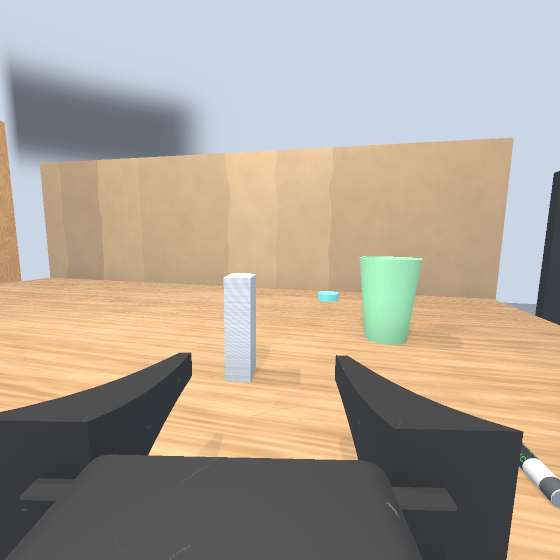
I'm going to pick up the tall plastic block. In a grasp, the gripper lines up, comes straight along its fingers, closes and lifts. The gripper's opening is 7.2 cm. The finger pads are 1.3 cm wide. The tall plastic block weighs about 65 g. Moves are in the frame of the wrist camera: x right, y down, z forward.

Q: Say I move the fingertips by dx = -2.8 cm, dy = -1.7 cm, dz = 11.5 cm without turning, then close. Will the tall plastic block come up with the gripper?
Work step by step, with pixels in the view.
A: Open fingertips: (198, 308) and (279, 309)
Their height above the table: 6.6 cm
Way in: clear.
The fingers overlap it by 0.7 cm from their tips.
Width at the pads: 2.3 cm
Once gripped, the pads press on it head-on.
Weight: about 65 g
Center of mass: (241, 325)
The pads can hold that.
Answer: Yes

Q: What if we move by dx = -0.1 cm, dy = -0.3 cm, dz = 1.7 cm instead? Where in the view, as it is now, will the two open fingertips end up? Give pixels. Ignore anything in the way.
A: (198, 350) and (327, 352)

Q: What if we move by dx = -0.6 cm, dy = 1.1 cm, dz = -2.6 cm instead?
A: (158, 407) and (331, 410)

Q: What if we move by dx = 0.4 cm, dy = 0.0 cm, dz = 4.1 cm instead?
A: (217, 346) and (329, 347)

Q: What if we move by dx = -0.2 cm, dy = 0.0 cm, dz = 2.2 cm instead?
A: (199, 353) and (324, 355)
